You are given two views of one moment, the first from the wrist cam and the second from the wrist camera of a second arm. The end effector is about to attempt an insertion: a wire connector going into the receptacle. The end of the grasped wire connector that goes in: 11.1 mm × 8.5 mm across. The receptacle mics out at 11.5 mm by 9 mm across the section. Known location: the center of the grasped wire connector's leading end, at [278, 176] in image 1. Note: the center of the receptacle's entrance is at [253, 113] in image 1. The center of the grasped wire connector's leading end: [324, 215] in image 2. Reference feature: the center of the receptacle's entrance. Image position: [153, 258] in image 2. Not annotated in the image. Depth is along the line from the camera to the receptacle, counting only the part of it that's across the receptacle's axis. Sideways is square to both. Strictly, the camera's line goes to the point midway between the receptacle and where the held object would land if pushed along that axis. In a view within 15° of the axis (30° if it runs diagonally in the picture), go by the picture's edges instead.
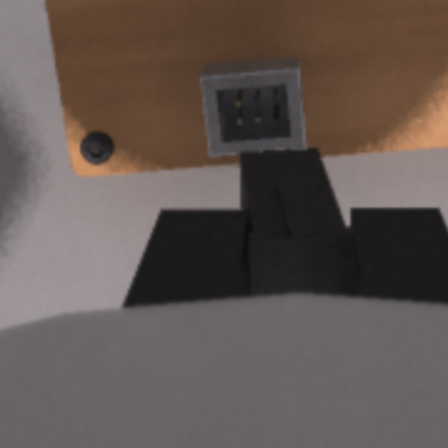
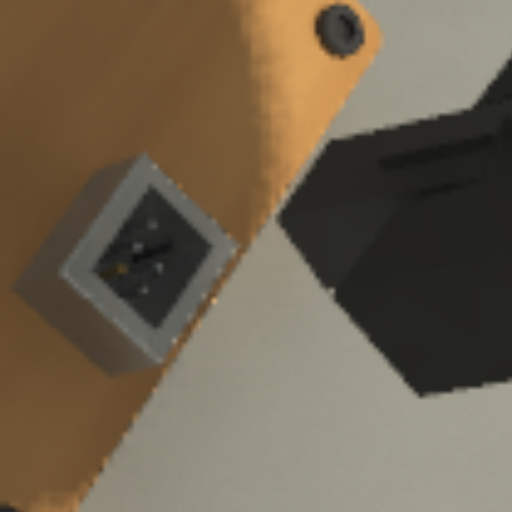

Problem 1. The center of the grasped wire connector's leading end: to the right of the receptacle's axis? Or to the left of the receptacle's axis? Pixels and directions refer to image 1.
right
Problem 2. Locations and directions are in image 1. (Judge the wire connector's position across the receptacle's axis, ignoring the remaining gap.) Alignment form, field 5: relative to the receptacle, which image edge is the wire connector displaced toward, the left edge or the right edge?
Right edge
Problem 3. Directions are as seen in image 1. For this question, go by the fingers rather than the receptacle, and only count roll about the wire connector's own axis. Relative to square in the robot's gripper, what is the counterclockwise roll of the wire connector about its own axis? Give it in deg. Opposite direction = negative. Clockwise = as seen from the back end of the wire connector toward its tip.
-1
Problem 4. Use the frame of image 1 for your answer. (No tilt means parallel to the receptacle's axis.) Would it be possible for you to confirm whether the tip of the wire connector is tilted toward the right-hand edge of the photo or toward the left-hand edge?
It is tilted toward the left-hand edge.
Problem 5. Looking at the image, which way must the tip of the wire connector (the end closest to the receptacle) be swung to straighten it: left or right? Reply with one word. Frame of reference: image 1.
right
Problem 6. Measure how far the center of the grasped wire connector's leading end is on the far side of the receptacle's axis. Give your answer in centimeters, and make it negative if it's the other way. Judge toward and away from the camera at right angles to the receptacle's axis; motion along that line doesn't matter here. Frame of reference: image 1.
0.30
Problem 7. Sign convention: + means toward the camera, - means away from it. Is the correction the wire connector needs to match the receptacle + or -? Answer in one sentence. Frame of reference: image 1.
The correction is +.
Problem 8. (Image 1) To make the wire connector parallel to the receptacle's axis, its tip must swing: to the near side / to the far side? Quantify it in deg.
far side, 8°
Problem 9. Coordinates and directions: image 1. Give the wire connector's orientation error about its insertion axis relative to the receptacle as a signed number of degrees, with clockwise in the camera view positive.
4°
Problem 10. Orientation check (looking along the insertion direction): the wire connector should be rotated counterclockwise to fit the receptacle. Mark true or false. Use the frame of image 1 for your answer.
True
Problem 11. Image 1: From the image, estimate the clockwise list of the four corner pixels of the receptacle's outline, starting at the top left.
[215, 90], [286, 83], [291, 136], [221, 142]
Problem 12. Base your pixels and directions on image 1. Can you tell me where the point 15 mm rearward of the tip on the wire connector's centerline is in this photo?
[292, 229]
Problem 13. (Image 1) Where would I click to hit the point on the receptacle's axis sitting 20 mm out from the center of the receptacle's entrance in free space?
[247, 148]
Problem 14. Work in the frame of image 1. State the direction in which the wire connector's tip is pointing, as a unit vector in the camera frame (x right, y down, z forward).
[-0.10, -0.41, 0.91]
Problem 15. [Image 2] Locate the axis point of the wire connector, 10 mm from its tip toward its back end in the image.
[405, 199]
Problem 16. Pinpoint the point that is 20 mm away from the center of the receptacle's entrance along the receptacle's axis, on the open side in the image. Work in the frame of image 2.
[263, 222]
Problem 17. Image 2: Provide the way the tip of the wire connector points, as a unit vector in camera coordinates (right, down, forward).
[-0.79, 0.02, 0.61]
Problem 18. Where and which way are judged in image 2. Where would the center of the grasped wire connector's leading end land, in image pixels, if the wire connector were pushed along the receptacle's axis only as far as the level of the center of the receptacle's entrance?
[202, 254]
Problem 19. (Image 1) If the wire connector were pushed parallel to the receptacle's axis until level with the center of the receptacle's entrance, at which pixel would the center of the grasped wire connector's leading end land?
[281, 134]
